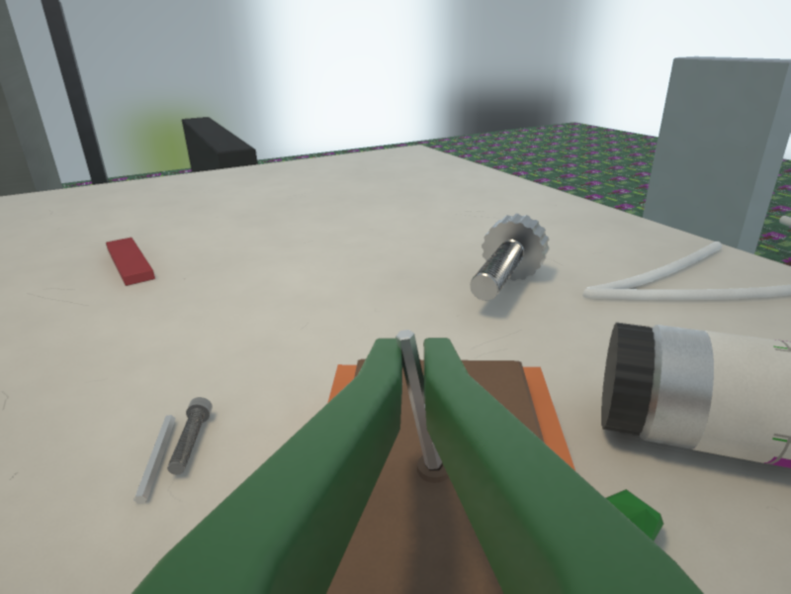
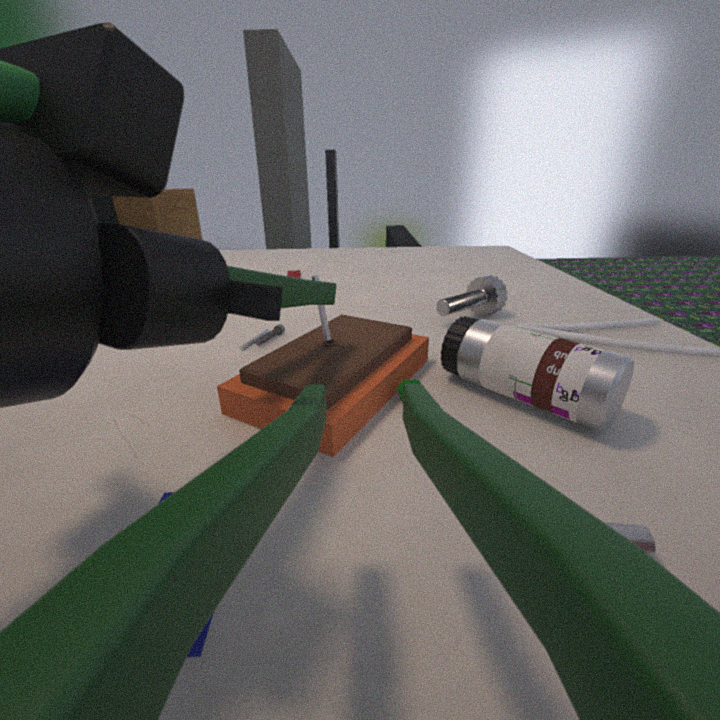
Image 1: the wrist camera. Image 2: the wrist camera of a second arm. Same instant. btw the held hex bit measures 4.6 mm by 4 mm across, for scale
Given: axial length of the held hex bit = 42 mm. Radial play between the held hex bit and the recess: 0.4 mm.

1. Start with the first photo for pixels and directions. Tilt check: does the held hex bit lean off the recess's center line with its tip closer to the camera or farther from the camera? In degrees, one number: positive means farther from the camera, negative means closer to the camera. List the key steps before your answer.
If it were straight, the held hex bit would be seen about 46° from end-on
It's seen about 46° from end-on
Its rear end leans 46 - 46 = 0°
=> 0
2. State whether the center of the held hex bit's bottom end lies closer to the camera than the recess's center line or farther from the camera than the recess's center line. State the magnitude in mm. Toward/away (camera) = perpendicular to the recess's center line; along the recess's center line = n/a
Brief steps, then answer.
The first photo: tip at [433, 464], recess at [434, 464]
The second photo: tip at [327, 339], recess at [330, 341]
Let g be the gap along the axis, d the offset away from the first photo's camera, and s the offset to the right in the first photo
s ≈ -0.1 mm
In the first photo it looks 0.0 mm out along the axis: 0.72 g + 0.7 d = 0.0
In the second photo it looks -1.4 mm across the axis (right is positive): 0.59 d + 0.81 s = -1.4
Solving: g = 2.2 mm, d = -2.2 mm
=> 2.2 mm closer
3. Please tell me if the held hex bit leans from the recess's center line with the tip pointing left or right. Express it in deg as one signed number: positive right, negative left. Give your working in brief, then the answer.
Tip at [433, 464]
30 mm back along its center line: [413, 375]
If it were straight, that would be at [435, 373]
The difference has a component of 21.1 px left
At about 4.03 px/mm, that's 21.1 / 4.03 = 5.2 mm
Its rear end leans asin(5.2 / 30) = 10° that way, so its tip points right
=> 10
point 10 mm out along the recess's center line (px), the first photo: [434, 436]
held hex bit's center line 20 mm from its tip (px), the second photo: [321, 310]
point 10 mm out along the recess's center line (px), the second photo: [329, 327]
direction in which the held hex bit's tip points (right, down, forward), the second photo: [0.17, 0.93, 0.33]
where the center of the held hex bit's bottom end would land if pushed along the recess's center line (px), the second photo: [328, 342]
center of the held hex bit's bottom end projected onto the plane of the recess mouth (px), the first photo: [433, 470]
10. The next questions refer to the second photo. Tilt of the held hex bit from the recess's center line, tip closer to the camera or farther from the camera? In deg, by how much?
5° closer
